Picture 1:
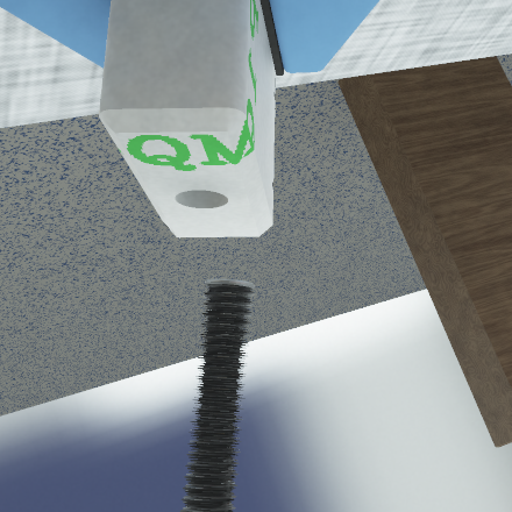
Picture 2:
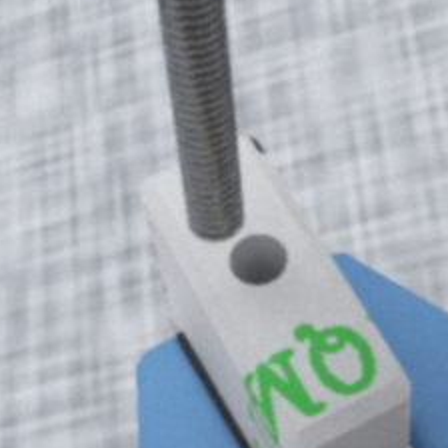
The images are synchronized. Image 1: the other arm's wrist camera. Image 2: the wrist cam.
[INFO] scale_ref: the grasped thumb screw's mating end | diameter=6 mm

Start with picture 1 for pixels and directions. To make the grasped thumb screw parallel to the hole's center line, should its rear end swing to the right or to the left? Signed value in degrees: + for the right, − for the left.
+3

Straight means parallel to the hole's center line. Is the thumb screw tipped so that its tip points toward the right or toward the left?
Its tip points toward the right.

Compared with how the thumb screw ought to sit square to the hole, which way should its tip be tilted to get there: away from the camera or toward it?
Away from the camera

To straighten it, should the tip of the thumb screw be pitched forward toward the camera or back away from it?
The tip should be pitched back away from the camera.

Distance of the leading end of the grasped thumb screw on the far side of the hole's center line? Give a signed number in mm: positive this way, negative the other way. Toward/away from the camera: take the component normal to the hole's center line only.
0.0
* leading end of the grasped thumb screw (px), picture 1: [230, 282]
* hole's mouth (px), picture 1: [201, 199]
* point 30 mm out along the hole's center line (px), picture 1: [187, 464]
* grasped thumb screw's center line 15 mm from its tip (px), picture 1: [216, 416]
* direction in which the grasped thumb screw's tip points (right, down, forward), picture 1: [0.07, -0.96, 0.26]
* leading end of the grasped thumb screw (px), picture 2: [216, 221]
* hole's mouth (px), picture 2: [258, 259]
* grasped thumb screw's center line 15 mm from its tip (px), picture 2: [204, 119]
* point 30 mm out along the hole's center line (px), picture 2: [236, 95]
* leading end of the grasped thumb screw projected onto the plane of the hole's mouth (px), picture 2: [224, 270]
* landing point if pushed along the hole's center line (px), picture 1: [233, 200]
